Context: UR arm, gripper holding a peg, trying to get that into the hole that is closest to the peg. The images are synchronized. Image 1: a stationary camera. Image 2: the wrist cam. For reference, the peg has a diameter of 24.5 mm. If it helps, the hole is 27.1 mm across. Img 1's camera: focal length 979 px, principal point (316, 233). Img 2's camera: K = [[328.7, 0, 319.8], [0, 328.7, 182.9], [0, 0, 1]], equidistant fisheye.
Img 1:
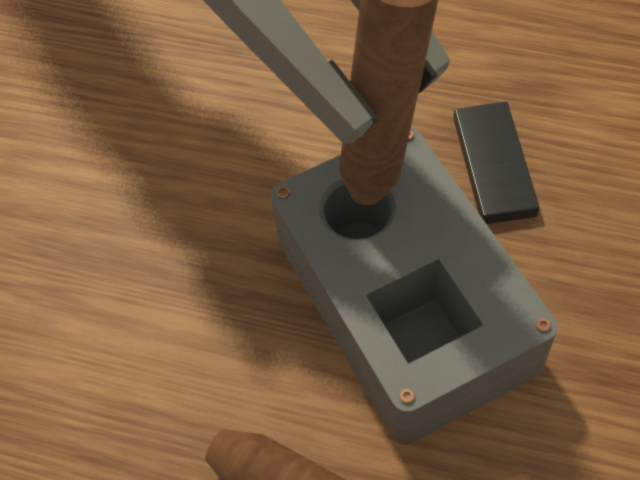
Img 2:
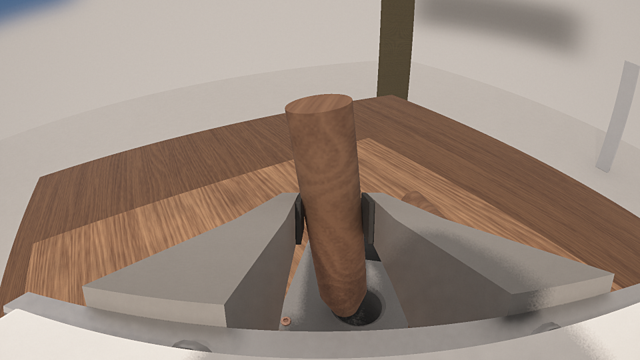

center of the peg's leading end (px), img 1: (366, 191)
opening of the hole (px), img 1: (357, 207)
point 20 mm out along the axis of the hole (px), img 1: (356, 179)
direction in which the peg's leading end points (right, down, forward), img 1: [-0.06, 0.56, 0.83]
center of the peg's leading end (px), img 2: (345, 307)
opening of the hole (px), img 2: (358, 304)
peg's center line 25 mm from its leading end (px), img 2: (341, 275)
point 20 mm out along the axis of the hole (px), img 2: (361, 280)
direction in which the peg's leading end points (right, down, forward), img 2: [0.13, 0.86, 0.49]
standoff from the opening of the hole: 1.1 mm
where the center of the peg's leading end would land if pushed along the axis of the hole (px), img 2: (345, 308)
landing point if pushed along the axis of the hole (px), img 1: (366, 192)
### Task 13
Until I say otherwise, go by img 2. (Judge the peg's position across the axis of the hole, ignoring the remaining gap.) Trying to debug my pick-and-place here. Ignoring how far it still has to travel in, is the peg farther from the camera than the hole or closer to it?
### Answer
Closer
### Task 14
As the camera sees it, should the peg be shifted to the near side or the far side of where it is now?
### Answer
the far side
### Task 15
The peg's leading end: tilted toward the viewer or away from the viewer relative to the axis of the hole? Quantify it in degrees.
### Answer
1 deg toward
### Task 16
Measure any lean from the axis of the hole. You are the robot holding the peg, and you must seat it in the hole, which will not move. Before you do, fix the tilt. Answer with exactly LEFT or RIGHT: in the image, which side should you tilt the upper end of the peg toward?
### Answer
RIGHT
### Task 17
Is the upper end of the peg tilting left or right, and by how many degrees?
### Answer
Left, 8 degrees
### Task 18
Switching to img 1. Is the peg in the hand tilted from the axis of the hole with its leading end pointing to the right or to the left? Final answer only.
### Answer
left
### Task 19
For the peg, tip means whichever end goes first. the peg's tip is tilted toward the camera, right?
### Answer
yes
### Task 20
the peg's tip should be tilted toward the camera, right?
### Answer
no
